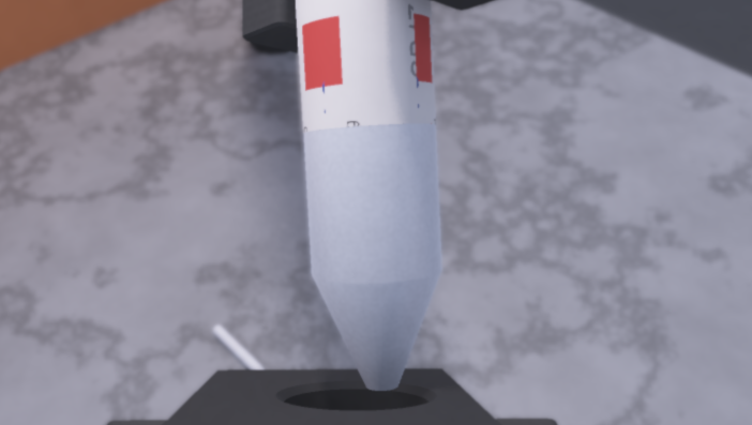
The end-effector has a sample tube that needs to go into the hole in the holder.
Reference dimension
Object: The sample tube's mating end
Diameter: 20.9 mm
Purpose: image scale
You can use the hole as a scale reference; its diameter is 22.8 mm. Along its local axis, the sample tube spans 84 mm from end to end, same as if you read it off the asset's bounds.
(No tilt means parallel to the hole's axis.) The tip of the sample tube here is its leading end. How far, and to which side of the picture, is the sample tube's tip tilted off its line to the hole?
2.2° to the right
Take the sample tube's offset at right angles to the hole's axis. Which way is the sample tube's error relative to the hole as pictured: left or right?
Right
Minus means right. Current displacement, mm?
-4.2 mm
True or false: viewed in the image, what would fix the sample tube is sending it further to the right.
False
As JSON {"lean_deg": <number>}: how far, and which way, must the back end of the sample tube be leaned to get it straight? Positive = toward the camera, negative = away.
{"lean_deg": -7.3}
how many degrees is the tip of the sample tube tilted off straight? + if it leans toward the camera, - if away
-7.3°
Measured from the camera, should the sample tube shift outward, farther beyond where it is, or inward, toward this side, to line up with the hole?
Inward
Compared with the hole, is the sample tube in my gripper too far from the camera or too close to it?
It's too far from the camera.
